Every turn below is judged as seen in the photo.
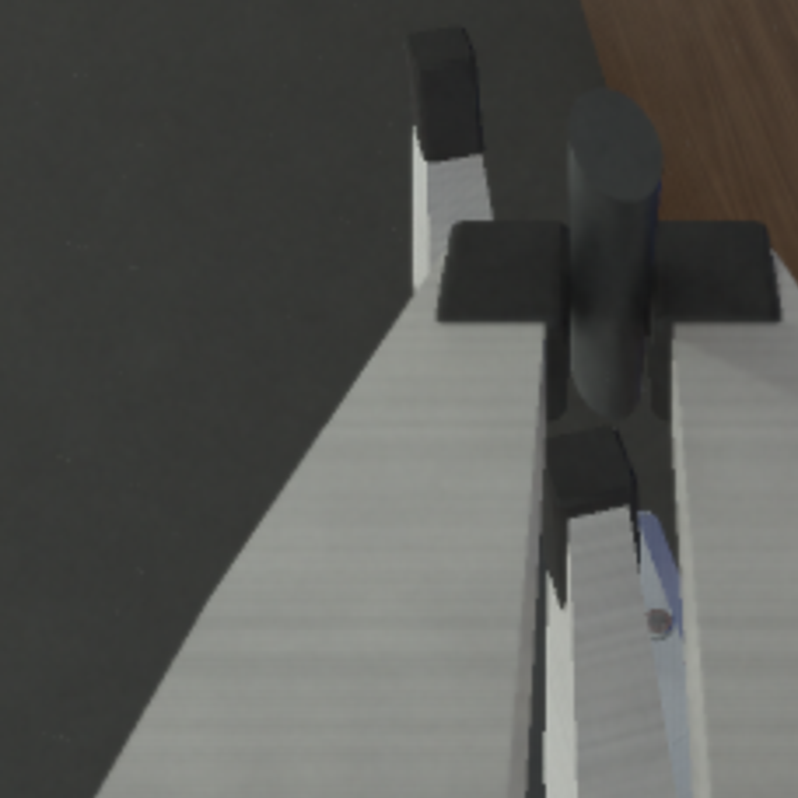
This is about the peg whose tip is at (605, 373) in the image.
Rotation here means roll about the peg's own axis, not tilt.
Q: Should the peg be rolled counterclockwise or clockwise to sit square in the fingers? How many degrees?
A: Clockwise, 22 degrees
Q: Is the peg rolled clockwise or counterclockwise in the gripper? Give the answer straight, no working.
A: Counterclockwise
